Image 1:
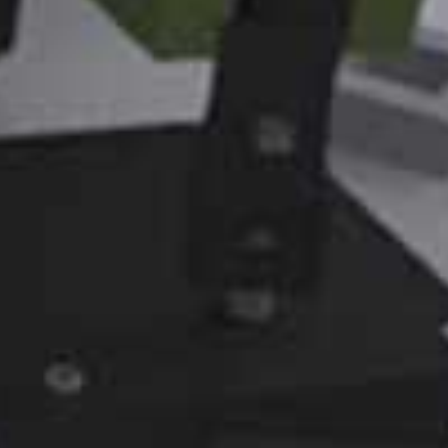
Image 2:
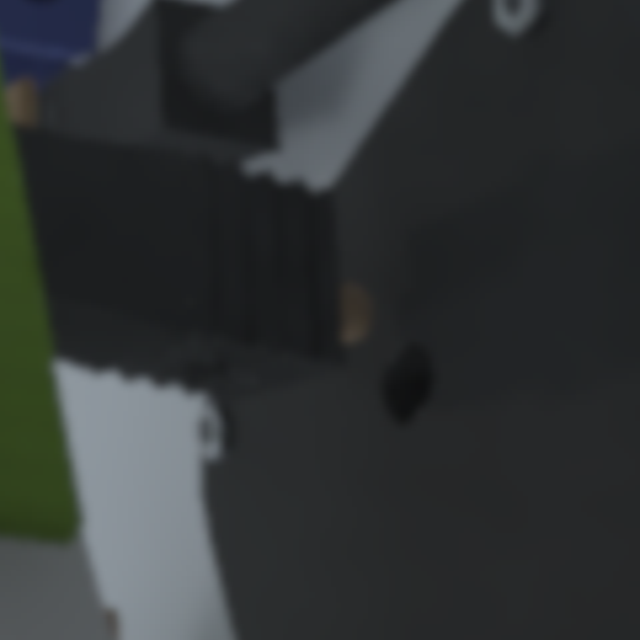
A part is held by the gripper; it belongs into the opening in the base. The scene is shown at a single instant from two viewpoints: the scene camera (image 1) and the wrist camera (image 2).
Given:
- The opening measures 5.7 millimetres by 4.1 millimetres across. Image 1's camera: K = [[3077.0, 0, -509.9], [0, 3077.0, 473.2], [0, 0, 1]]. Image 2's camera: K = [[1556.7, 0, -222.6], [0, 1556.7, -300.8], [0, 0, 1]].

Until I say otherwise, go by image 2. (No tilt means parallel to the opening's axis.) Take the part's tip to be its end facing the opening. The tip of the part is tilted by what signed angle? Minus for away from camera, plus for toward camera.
-4°
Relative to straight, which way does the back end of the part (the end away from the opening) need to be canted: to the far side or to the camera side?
Far side
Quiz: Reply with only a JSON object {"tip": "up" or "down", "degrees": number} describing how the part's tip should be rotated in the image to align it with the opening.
{"tip": "up", "degrees": 3}
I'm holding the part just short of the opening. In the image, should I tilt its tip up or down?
Up
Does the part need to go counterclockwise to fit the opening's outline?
Yes
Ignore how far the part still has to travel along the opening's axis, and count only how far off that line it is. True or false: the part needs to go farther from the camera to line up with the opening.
False
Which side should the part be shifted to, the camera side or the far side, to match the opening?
The camera side, 2.5 mm.
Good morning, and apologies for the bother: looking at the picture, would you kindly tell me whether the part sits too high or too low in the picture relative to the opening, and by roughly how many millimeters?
Too high, by 3.5 mm
